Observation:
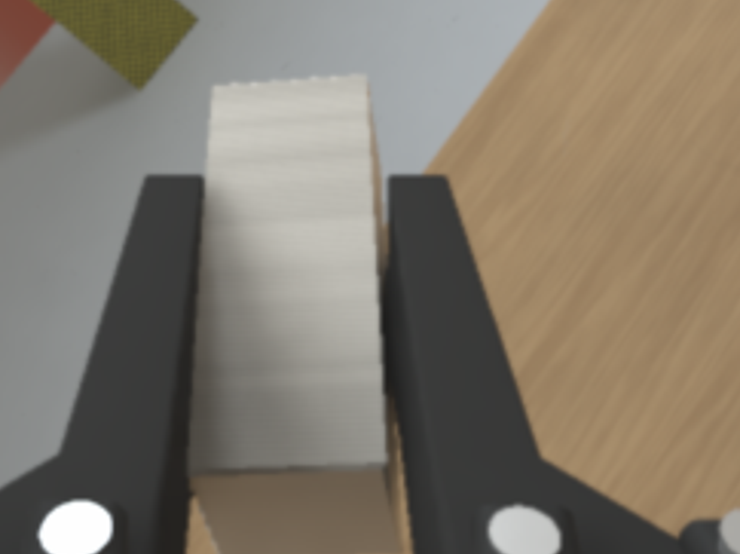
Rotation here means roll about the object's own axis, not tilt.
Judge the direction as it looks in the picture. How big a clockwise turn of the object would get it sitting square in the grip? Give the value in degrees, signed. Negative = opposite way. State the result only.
7.4
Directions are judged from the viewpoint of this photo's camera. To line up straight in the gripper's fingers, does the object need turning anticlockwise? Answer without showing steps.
No
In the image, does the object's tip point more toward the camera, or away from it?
Away
